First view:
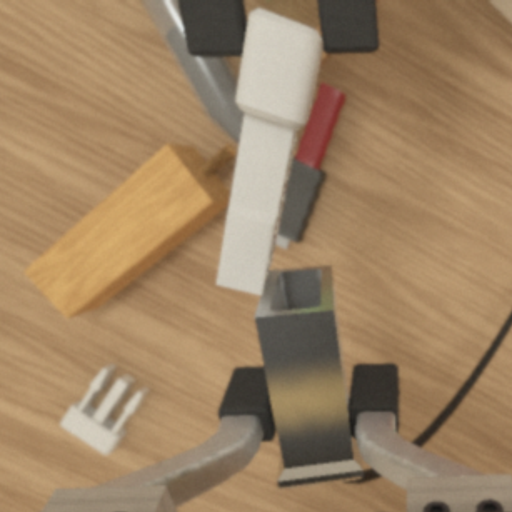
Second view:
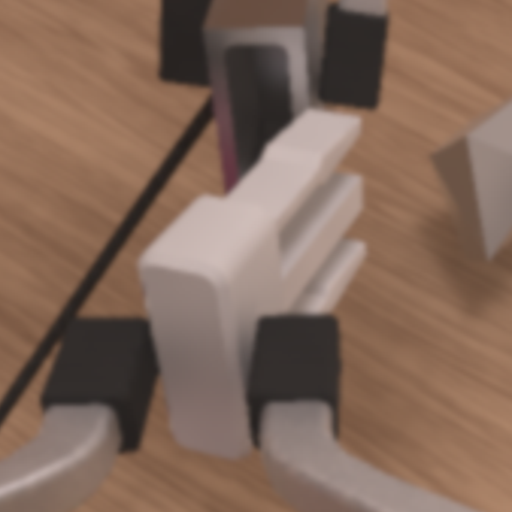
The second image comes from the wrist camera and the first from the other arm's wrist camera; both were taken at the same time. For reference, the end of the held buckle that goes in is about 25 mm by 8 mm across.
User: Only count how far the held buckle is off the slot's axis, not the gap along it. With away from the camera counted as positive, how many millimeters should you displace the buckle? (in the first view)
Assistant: -8.6 mm
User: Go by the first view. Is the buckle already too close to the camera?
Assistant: No
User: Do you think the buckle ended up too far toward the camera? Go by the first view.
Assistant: No
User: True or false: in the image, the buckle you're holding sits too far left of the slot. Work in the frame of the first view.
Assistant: True
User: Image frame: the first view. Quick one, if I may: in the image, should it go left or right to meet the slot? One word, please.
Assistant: right
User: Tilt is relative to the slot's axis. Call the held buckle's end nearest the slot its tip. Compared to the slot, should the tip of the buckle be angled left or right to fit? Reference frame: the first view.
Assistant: Right.
